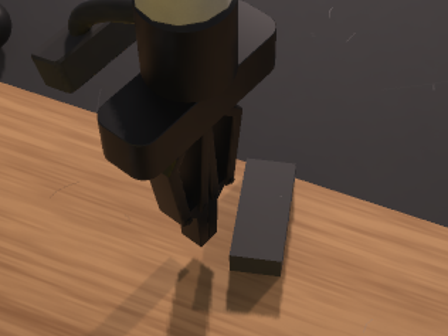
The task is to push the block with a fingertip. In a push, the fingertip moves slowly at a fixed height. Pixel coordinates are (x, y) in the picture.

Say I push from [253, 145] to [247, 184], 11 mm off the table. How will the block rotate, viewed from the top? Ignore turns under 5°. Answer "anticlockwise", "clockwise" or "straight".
anticlockwise
